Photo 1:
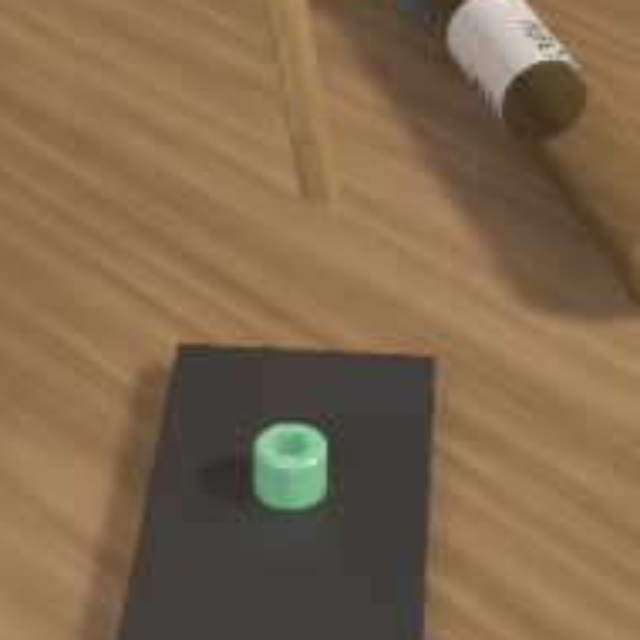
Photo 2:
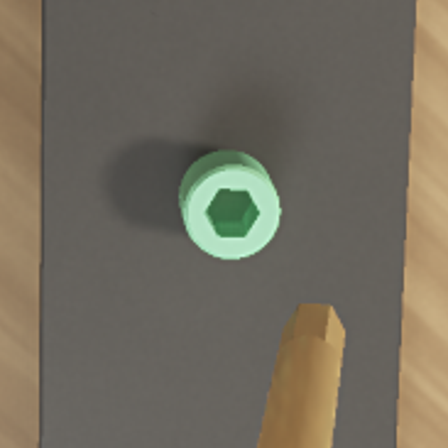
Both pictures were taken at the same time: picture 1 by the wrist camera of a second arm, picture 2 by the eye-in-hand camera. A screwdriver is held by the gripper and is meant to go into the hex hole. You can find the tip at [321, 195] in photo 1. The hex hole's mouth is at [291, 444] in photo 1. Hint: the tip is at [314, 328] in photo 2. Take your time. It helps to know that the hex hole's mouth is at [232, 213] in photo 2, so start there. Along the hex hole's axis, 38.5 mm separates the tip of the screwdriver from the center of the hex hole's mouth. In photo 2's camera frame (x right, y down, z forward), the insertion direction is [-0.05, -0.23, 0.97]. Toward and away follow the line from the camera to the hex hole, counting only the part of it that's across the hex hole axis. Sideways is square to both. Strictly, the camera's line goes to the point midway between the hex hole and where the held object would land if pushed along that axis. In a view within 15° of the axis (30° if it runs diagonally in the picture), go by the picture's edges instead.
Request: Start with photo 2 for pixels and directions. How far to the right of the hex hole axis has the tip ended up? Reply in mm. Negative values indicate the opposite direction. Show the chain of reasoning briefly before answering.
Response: Tip at [314, 328], hex hole at [232, 213]
Gap along the axis ≈ 38.5 mm
Pushed straight in, it lands at [264, 211]
Its miss has a component of 30.3 px to the right
Scale that way ≈ 10.24 px/mm
Offset = 30.3 / 10.24 = 3.0 mm
=> +3.0
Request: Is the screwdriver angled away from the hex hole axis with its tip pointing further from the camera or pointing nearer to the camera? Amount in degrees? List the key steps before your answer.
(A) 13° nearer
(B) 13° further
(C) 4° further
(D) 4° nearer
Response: Tip at [314, 328]
20 mm back along its center line: [300, 409]
If it were straight, that would be at [349, 410]
The difference has a component of 17.3 px nearer to the camera
At about 13.04 px/mm, that's 17.3 / 13.04 = 1.3 mm
Its tail end leans asin(1.3 / 20) = 4° that way, so its tip points further from the camera
=> C
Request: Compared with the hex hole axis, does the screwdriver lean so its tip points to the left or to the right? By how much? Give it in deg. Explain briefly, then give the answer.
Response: Tip at [314, 328]
20 mm back along its center line: [300, 409]
If it were straight, that would be at [349, 410]
The difference has a component of 44.9 px to the left
At about 13.85 px/mm, that's 44.9 / 13.85 = 3.2 mm
Its tail end leans asin(3.2 / 20) = 9° that way, so its tip points to the right
=> right, 9°
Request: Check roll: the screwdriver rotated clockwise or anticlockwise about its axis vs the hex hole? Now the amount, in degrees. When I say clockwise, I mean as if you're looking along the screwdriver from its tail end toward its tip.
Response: 0°
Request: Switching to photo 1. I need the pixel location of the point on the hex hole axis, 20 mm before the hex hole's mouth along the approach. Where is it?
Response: [293, 318]
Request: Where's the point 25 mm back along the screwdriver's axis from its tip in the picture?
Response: [288, 18]
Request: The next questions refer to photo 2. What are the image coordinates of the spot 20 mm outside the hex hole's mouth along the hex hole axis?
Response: [252, 268]
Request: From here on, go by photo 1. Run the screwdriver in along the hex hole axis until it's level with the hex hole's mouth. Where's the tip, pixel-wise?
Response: [315, 444]
